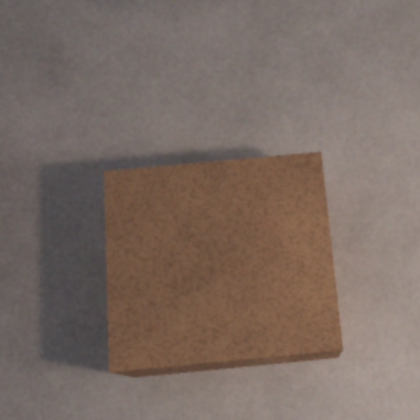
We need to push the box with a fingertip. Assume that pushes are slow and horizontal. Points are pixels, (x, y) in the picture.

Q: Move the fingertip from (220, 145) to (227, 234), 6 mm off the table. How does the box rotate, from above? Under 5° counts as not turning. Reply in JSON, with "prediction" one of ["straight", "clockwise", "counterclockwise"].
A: {"prediction": "straight"}
